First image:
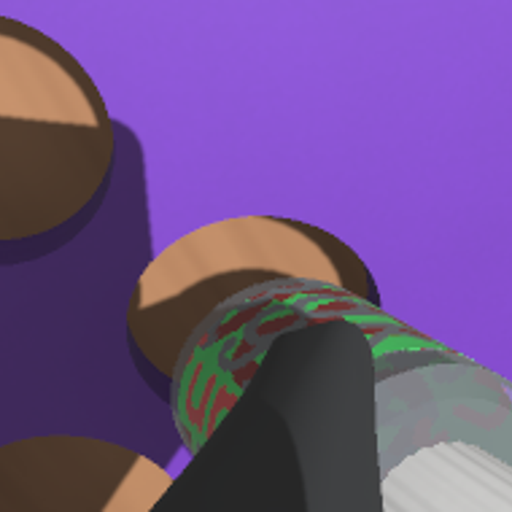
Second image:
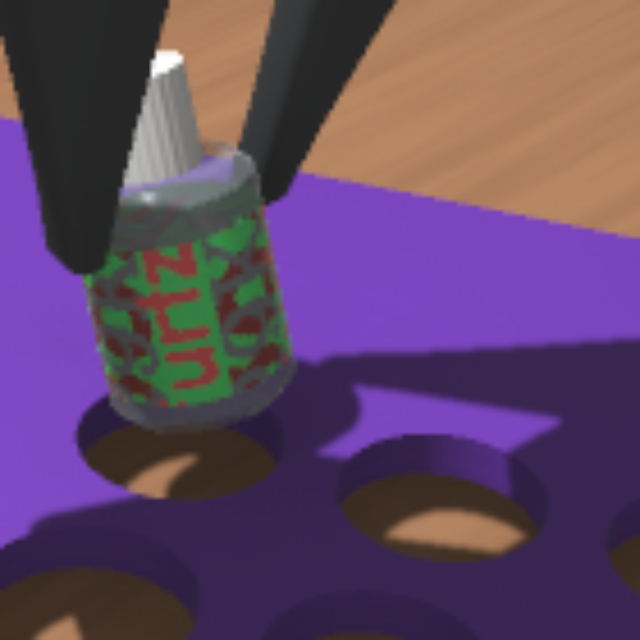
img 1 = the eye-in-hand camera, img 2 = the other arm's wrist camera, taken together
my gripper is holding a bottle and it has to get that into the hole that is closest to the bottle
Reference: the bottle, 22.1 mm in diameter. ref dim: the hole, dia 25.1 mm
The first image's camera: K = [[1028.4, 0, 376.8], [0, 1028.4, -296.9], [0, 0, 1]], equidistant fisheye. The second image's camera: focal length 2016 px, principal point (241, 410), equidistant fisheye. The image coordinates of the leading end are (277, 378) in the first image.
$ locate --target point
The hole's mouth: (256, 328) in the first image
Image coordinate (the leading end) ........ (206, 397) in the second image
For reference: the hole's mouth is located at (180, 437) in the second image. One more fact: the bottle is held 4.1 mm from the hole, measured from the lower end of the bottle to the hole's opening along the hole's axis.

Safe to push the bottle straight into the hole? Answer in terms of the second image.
No. Tilt the bottle's tail end 14 degrees to the right and 9 degrees nearer to the camera, pivoting on its leading end. Shift the bottle 0.0028 m to the left and 0.0026 m nearer to the camera. Then push it straight in.
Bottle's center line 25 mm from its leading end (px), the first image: (406, 484)
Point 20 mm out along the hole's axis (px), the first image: (292, 443)
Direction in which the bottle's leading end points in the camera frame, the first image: [-0.46, 0.23, 0.86]
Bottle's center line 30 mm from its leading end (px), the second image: (154, 161)
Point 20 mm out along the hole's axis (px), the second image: (187, 292)
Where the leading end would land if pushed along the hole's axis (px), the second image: (204, 425)
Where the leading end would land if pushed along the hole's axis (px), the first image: (270, 356)
